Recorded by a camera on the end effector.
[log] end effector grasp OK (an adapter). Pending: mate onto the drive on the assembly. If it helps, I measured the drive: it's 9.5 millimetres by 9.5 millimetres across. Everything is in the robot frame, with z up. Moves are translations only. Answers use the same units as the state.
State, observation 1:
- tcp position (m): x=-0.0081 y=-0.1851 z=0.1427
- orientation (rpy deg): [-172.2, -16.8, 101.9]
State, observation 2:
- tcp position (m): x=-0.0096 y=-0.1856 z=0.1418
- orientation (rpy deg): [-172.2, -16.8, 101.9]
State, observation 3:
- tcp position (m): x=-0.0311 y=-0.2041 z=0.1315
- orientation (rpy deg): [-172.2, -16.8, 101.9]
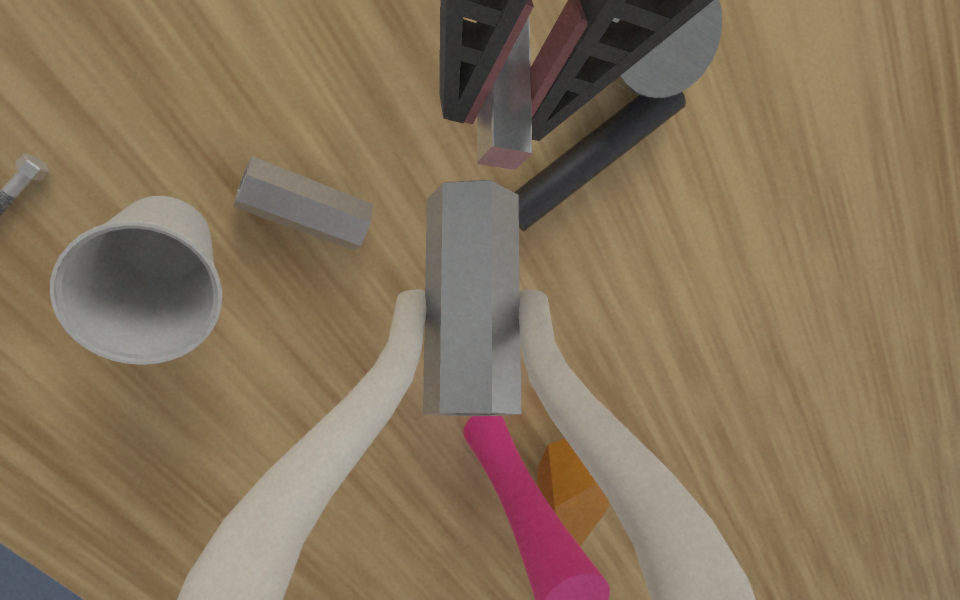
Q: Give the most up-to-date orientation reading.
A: [-172.2, -16.8, 101.9]
